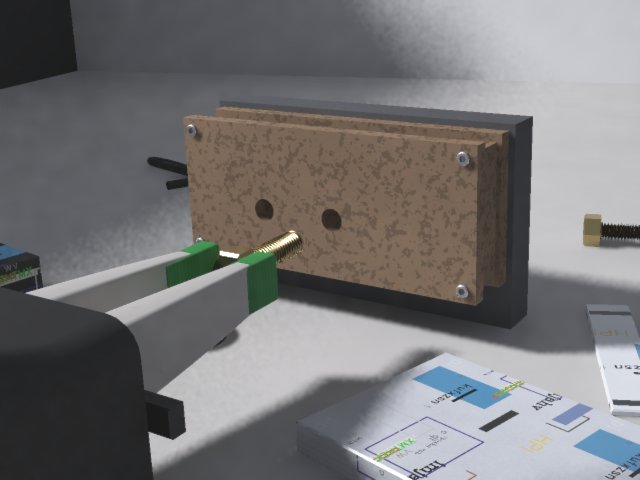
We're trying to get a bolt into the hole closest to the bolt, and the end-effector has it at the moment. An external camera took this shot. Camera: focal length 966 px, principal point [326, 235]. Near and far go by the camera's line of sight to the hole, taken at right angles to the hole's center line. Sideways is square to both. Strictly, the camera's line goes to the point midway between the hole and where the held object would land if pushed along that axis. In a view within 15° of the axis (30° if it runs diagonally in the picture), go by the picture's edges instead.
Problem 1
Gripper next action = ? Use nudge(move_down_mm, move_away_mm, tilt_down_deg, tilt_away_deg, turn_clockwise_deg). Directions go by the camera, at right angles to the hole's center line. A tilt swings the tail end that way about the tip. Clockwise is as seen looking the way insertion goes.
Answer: nudge(-1.4, 2.7, 0, 0, 0)
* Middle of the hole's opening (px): [331, 220]
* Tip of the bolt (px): [294, 242]
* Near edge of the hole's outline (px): [340, 216]
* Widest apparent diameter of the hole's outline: 24 px
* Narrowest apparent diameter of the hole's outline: 19 px
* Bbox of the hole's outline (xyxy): [321, 208, 341, 231]
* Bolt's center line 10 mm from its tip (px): [279, 249]
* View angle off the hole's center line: 37 degrees
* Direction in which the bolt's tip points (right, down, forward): [0.54, -0.27, 0.79]

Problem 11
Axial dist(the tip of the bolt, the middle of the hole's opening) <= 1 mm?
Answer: No
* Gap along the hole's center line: 32.4 mm
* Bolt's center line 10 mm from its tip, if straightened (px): [279, 249]
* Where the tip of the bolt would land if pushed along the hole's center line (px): [337, 221]
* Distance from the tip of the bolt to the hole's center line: 3.0 mm
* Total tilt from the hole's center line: 0 degrees
